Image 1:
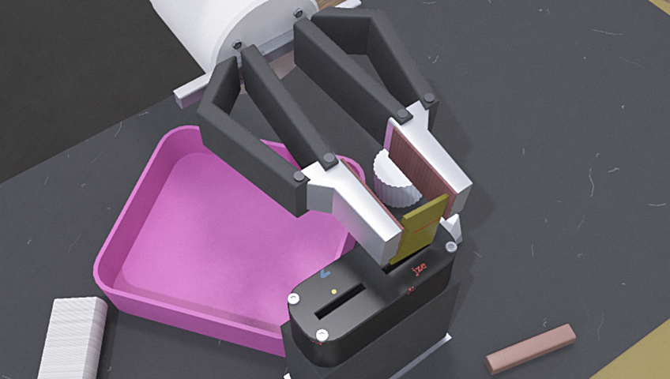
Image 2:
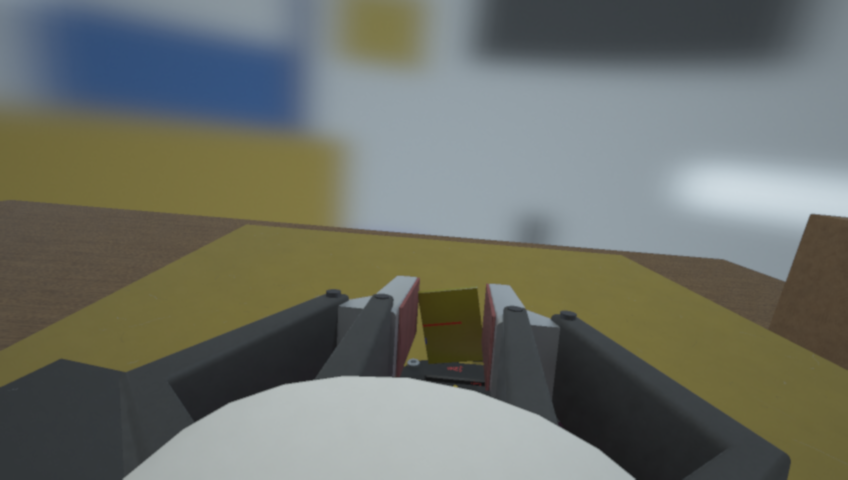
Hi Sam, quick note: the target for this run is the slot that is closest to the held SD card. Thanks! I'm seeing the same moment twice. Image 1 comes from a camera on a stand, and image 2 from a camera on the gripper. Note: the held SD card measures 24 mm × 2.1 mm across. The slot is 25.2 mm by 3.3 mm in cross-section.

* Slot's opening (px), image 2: (455, 380)
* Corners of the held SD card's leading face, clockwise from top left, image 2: (428, 361), (485, 358), (485, 360), (428, 364)
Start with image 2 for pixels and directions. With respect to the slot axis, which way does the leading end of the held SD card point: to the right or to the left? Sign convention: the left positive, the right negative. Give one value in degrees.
-9.9
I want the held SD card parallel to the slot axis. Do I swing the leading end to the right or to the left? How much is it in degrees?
9.9° left
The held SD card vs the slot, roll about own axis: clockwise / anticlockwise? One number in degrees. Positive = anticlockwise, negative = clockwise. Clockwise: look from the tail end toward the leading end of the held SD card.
0.0
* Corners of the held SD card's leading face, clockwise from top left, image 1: (388, 261), (429, 238), (432, 242), (391, 265)
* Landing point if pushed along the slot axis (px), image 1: (409, 260)
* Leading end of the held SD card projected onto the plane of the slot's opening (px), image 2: (456, 377)
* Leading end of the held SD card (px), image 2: (456, 361)
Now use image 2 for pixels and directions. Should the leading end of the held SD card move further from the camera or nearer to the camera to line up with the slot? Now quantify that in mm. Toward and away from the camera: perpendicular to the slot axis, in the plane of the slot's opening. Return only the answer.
3 mm nearer
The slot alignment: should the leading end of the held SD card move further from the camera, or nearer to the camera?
Nearer
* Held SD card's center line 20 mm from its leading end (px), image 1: (420, 223)
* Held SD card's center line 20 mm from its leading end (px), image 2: (450, 317)
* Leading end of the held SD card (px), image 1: (410, 251)
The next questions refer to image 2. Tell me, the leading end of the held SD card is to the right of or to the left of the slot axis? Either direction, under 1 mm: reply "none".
none
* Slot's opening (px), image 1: (406, 256)
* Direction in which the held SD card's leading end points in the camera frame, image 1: [-0.12, 0.65, 0.75]
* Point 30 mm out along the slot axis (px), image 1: (410, 219)
